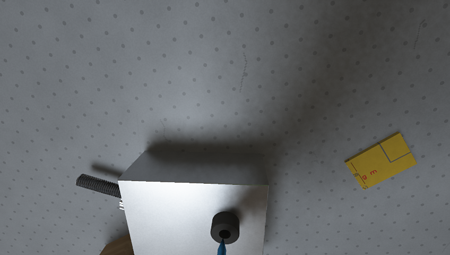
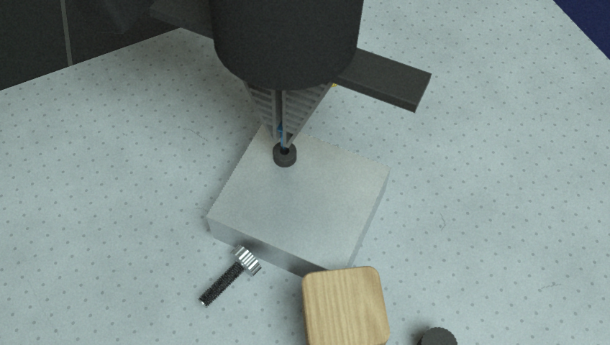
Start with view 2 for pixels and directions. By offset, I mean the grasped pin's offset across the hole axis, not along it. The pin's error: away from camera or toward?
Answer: Toward the camera.
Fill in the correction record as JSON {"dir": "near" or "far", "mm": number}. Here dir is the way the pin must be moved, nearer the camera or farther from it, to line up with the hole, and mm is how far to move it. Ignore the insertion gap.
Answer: {"dir": "far", "mm": 0.8}
